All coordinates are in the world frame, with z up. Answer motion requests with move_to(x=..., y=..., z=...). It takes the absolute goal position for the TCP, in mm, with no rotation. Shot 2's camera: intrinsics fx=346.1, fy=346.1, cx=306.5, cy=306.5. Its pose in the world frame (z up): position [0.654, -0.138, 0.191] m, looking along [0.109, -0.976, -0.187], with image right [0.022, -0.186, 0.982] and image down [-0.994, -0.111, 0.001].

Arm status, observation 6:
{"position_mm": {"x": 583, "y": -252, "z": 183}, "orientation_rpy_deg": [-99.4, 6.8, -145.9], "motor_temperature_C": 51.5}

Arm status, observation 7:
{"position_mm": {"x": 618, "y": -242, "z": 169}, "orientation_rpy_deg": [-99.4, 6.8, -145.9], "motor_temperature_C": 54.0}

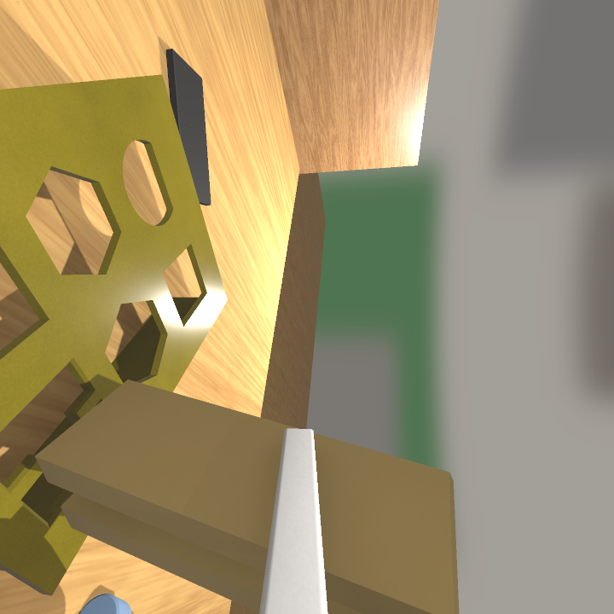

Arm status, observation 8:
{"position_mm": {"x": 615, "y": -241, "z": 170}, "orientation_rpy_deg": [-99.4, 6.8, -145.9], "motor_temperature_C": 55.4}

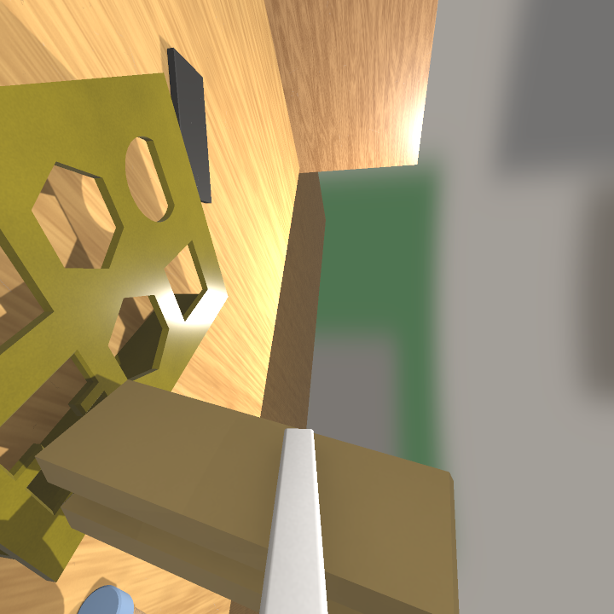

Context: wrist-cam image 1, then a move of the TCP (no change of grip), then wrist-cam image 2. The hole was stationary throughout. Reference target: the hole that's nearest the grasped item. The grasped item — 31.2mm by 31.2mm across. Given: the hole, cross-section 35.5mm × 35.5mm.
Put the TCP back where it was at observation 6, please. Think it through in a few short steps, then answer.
Now at {"x": 615, "y": -241, "z": 170}
Move by {"x": -32, "y": -11, "z": 13}
x: 615 - 32 = 583
y: -241 - 11 = -252
z: 170 + 13 = 183
=> move_to(x=583, y=-252, z=183)
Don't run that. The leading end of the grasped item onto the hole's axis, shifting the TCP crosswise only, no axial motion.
move_to(x=619, y=-245, z=170)
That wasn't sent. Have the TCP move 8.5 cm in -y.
move_to(x=615, y=-326, z=170)
